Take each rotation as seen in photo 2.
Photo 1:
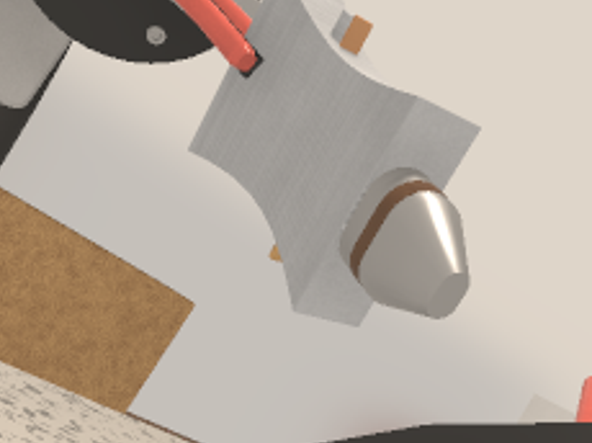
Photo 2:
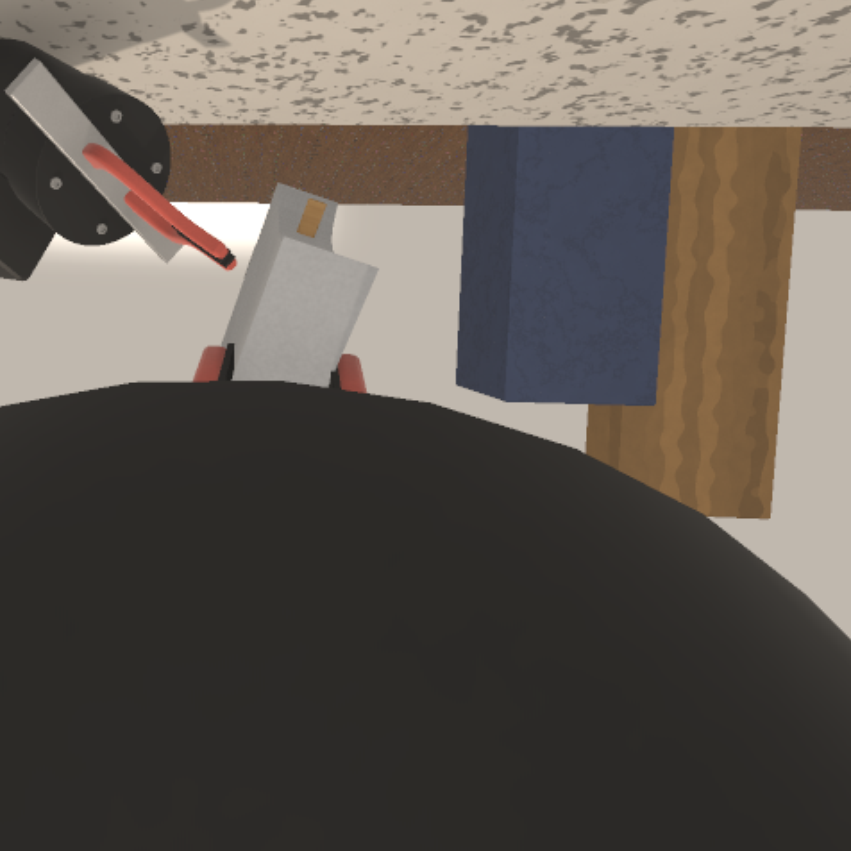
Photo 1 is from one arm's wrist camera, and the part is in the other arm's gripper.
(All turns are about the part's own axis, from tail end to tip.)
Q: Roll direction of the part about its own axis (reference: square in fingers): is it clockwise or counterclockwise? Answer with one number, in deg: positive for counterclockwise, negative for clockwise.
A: -17
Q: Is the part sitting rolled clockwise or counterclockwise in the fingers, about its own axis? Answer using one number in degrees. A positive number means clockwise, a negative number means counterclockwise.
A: +17
